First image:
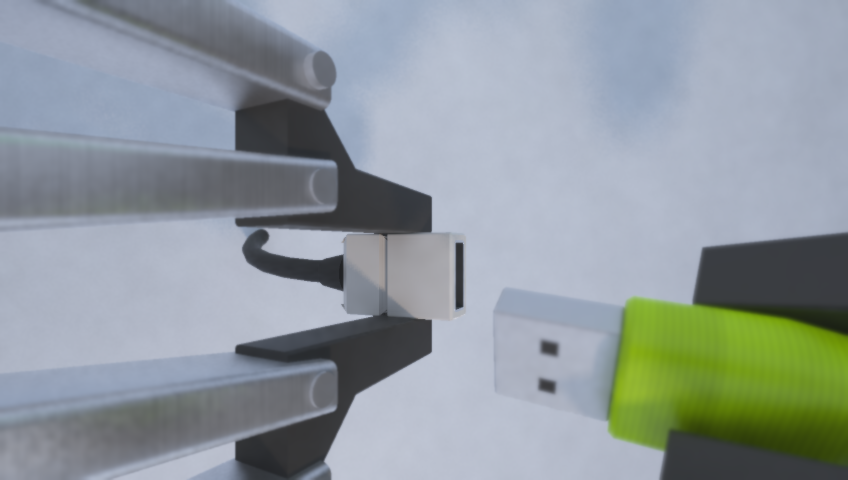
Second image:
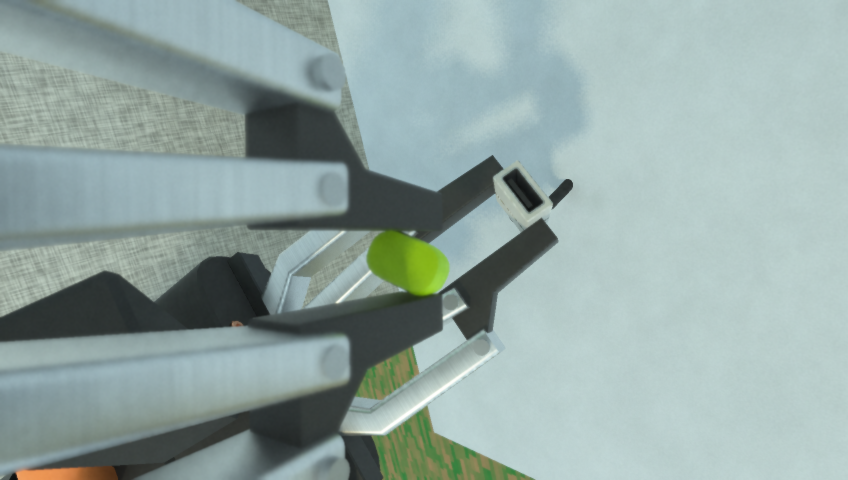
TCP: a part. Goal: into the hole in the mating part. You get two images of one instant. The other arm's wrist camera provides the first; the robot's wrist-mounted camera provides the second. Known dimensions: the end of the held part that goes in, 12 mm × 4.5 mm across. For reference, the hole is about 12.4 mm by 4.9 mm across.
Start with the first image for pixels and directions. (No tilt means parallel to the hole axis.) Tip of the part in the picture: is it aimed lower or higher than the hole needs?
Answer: higher

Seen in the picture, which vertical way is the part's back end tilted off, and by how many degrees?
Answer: Down, 7°

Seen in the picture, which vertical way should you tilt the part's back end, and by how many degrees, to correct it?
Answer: Up, 7°

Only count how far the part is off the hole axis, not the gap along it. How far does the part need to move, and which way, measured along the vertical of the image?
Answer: 8.8 mm toward the top

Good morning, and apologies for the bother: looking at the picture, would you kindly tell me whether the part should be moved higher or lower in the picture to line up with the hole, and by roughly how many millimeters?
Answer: Higher, by 8.8 mm

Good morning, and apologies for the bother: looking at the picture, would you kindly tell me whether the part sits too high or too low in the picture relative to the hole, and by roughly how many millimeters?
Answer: Too low, by 8.8 mm

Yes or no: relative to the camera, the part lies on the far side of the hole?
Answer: No
